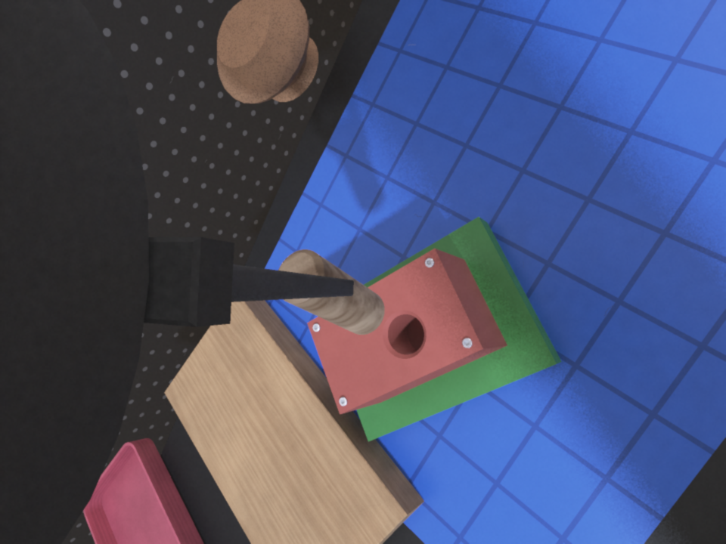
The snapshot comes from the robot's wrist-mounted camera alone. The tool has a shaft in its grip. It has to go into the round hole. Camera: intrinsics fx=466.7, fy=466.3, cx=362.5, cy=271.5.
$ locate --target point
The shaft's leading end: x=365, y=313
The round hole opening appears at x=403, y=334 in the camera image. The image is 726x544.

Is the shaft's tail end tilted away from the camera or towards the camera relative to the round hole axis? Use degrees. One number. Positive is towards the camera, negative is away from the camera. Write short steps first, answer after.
Tip at x=365, y=313
20 mm back along its center line: x=344, y=301
If it were straight, that would be at x=340, y=312
The difference has a component of 2.7 px towards the camera
At about 2.08 px/mm, that's 2.7 / 2.08 = 1.3 mm
Its tail end leans asin(1.3 / 20) = 4° that way, so its tip points away from the camera
Answer: 4

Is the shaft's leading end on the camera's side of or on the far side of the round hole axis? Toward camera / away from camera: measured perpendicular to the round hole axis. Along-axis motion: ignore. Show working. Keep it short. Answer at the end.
Tip at x=365, y=313, round hole at x=403, y=334
Gap along the axis ≈ 41.5 mm
Pushed straight in, it lands at x=406, y=315
Its miss has a component of 2.5 px towards the camera
Scale that way ≈ 1.76 px/mm
Offset = 2.5 / 1.76 = 1.4 mm
Answer: camera's side

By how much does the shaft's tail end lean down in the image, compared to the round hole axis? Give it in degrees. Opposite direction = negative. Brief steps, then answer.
Tip at x=365, y=313
20 mm back along its center line: x=344, y=301
If it were straight, that would be at x=340, y=312
The difference has a component of 10.9 px up in the image
At about 2.48 px/mm, that's 10.9 / 2.48 = 4.4 mm
Its tail end leans asin(4.4 / 20) = 13° that way, so its tip points down in the image
Answer: -13

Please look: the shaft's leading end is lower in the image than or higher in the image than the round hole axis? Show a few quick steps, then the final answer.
Tip at x=365, y=313, round hole at x=403, y=334
Gap along the axis ≈ 41.5 mm
Pushed straight in, it lands at x=406, y=315
Its miss has a component of 18.9 px up in the image
Scale that way ≈ 1.95 px/mm
Offset = 18.9 / 1.95 = 9.7 mm
Answer: higher
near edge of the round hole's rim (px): x=422, y=334
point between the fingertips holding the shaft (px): x=321, y=286
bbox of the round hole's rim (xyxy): [386, 314, 422, 354]
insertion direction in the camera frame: [0.51, 0.10, 0.85]
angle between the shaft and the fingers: 17°
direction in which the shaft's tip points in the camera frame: [0.44, 0.32, 0.84]
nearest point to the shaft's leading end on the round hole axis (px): x=362, y=335
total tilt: 13°
